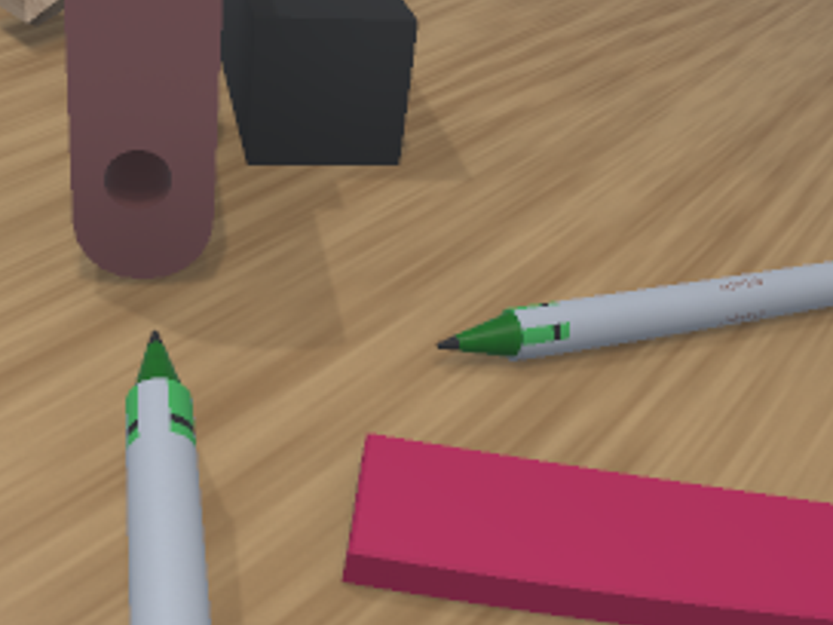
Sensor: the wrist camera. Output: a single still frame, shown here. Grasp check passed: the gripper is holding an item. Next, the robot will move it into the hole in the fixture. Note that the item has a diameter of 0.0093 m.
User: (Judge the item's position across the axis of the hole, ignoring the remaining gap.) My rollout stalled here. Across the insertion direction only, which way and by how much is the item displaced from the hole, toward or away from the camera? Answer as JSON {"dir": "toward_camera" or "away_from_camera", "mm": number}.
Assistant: {"dir": "away_from_camera", "mm": 5}
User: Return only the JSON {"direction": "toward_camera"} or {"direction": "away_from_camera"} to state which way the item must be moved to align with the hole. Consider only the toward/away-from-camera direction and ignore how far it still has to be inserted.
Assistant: {"direction": "toward_camera"}
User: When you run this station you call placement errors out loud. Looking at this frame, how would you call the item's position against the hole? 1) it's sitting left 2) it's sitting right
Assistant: 2
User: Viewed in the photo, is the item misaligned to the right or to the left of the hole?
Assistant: Right
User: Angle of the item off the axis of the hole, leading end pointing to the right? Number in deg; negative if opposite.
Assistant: -1.5
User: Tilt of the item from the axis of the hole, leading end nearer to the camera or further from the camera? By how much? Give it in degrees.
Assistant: 3.7° nearer
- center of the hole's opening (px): (138, 180)
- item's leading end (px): (154, 332)
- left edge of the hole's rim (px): (103, 180)
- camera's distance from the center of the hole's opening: 18.4 cm
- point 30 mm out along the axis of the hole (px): (137, 278)
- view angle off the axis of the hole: 29.7°
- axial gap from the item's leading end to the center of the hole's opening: 37 mm
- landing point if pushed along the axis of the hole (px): (152, 203)
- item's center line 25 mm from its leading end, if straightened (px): (156, 450)
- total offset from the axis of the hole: 5 mm
